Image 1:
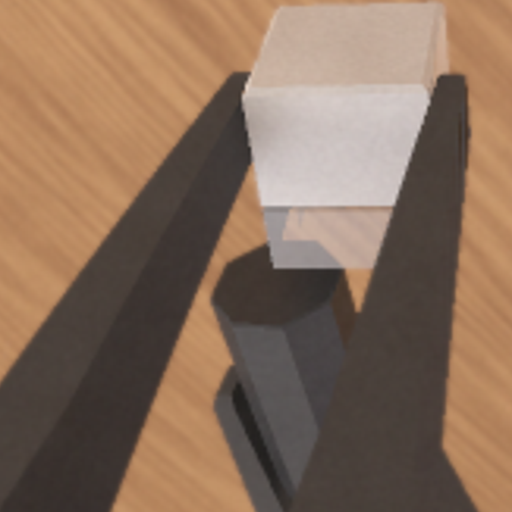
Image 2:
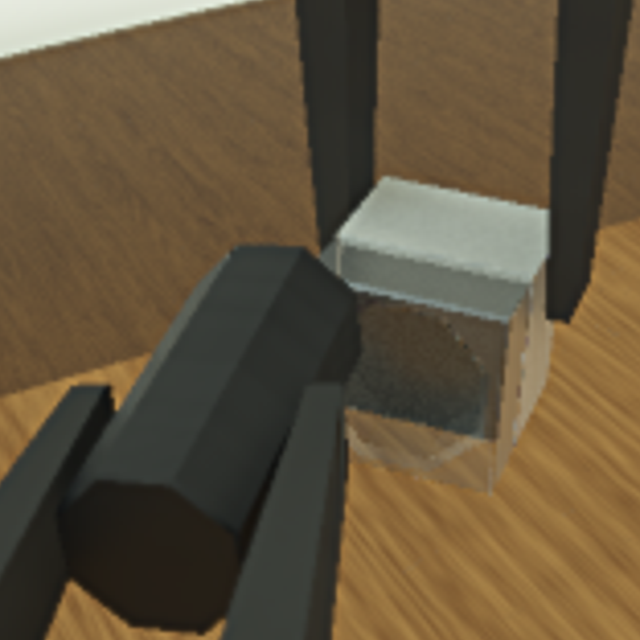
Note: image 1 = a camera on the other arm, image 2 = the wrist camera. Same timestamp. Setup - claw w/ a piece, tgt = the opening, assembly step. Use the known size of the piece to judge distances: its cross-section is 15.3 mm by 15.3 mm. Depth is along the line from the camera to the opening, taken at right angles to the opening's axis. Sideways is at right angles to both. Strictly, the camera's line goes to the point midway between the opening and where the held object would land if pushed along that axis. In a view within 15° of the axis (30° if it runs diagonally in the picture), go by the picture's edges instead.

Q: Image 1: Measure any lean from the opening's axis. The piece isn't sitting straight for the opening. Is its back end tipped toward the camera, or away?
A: Away

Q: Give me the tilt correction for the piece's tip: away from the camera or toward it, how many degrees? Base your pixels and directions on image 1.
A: Away from the camera, 2°

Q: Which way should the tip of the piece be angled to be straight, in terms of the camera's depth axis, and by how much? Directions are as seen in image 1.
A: Away from the camera, 2°

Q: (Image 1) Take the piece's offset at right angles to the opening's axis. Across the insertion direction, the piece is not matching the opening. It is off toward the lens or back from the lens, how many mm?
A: Toward the lens, 4.4 mm.

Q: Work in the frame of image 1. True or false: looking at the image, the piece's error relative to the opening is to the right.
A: False

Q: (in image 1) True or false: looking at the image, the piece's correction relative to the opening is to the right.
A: True

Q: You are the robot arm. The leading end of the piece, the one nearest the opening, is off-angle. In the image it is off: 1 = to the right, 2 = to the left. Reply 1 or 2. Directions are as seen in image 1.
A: 2

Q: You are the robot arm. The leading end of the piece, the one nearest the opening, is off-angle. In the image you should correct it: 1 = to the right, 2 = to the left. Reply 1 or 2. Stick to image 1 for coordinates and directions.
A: 1
